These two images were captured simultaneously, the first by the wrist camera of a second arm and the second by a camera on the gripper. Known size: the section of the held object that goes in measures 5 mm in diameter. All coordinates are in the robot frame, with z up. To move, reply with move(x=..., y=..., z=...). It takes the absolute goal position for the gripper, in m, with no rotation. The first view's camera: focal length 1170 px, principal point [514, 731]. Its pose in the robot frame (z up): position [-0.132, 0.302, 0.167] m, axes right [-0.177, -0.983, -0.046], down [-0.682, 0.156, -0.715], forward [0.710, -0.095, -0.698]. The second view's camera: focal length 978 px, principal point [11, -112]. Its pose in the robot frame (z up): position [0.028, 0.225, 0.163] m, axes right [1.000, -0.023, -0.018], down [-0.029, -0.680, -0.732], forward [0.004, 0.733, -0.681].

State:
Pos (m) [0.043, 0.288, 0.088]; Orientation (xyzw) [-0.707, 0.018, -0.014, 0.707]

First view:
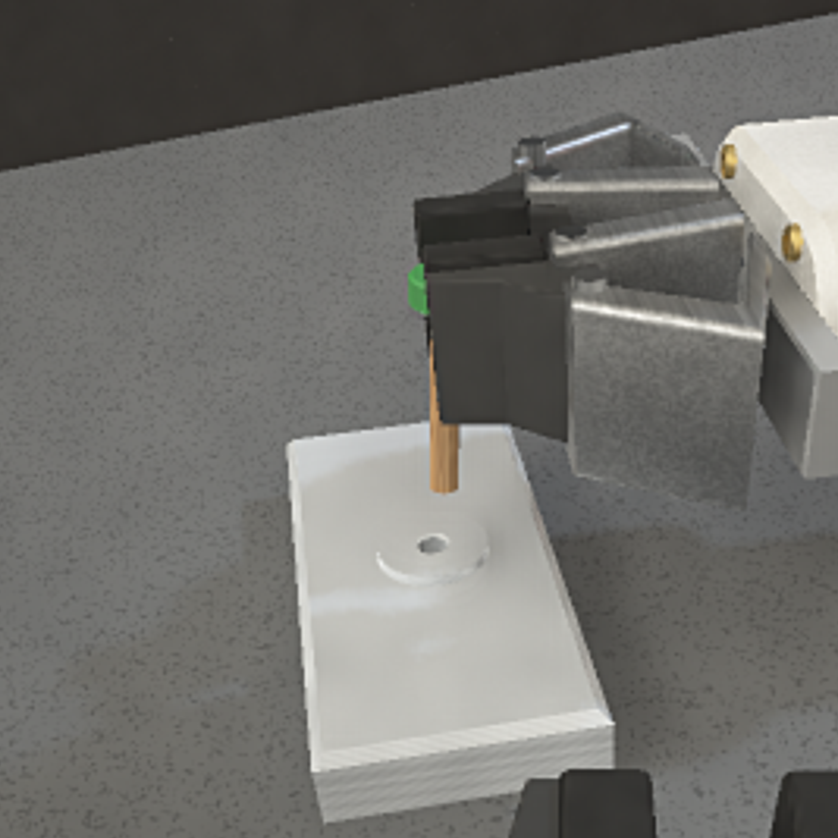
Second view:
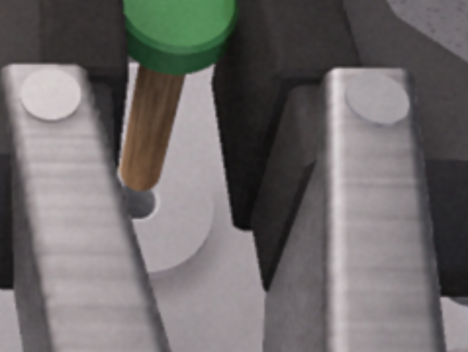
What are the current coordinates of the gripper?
[0.043, 0.288, 0.088]
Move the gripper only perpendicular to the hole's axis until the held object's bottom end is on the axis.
move(x=0.044, y=0.291, z=0.088)
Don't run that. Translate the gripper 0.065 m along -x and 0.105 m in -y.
move(x=-0.022, y=0.183, z=0.088)
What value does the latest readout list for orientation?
[-0.707, 0.018, -0.014, 0.707]
